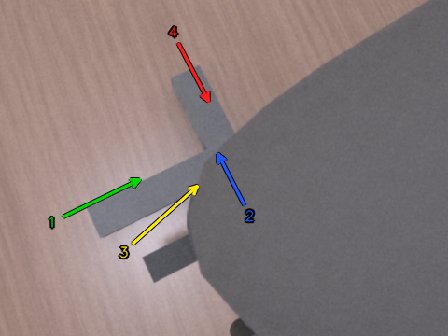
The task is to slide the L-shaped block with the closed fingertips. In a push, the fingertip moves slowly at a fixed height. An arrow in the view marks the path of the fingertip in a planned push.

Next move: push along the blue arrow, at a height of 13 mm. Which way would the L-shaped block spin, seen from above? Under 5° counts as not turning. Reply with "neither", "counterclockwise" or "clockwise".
counterclockwise
